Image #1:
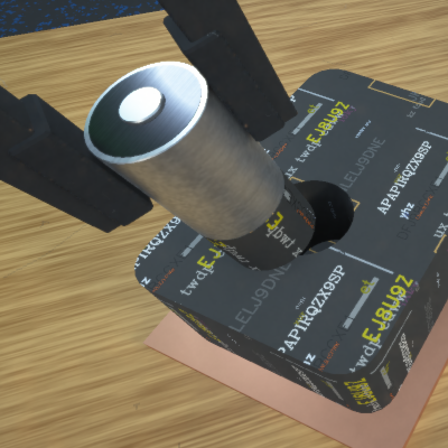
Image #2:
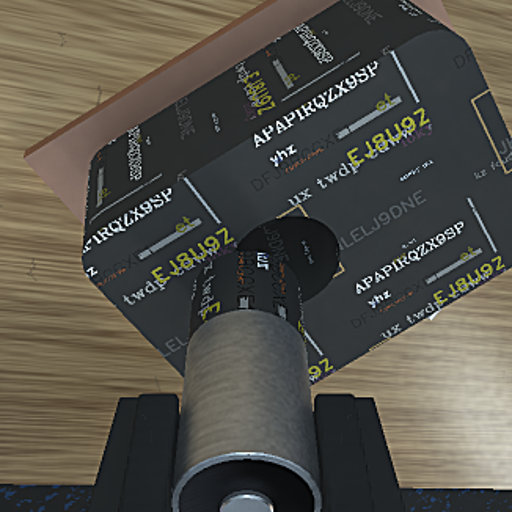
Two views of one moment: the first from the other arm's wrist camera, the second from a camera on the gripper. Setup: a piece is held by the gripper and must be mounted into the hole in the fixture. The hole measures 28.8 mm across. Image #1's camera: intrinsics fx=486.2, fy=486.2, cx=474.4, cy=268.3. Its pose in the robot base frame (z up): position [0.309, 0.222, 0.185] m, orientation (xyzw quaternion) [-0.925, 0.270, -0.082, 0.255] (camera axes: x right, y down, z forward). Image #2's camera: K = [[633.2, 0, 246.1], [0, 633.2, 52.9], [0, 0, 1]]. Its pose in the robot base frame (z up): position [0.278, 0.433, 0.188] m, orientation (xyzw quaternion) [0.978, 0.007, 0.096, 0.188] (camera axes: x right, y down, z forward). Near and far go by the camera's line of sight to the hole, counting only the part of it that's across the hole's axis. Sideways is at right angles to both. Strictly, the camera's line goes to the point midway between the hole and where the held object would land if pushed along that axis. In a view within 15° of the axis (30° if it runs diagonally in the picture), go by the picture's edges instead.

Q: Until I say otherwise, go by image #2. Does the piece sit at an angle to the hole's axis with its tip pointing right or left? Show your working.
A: Tip at (246, 292)
30 mm back along its center line: (246, 402)
If it were straight, that would be at (274, 399)
The difference has a component of 27.3 px left
At about 5.03 px/mm, that's 27.3 / 5.03 = 5.4 mm
Its back end leans asin(5.4 / 30) = 10° that way, so its tip points right
Final answer: Right

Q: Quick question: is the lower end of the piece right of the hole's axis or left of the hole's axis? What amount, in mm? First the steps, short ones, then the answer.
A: Tip at (246, 292), hole at (285, 263)
Gap along the axis ≈ 4.7 mm
Pushed straight in, it lands at (243, 279)
Its miss has a component of 45.3 px left
Scale that way ≈ 3.99 px/mm
Offset = 45.3 / 3.99 = 11.4 mm
Final answer: 11.4 mm left

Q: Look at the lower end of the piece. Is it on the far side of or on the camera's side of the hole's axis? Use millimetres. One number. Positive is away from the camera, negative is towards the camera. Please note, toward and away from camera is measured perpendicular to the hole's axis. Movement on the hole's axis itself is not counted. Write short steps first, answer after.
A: Image #2: tip at (246, 292), hole at (285, 263)
Image #1: tip at (272, 230), hole at (307, 216)
Let g be the gap along the axis, d the offset away from image #2's camera, and s the offset to the right in image #2
s ≈ -11.3 mm
In image #2 it looks 3.1 mm out along the axis: 0.68 g + 0.74 d + 0.04 s = 3.1
In image #1 it looks -0.3 mm out along the axis: 0.65 g - 0.71 d + 0.27 s = -0.3
Solving: g = 4.7 mm, d = 0.5 mm
Final answer: +0.5
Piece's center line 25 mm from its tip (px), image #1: (221, 181)
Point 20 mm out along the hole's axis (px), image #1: (286, 171)
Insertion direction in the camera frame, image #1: [-0.01, 0.52, 0.86]
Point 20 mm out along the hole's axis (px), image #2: (307, 323)
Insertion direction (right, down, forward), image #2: [-0.18, -0.37, 0.91]
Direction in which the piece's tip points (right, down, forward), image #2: [0.00, -0.38, 0.92]
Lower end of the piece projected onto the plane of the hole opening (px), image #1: (278, 239)
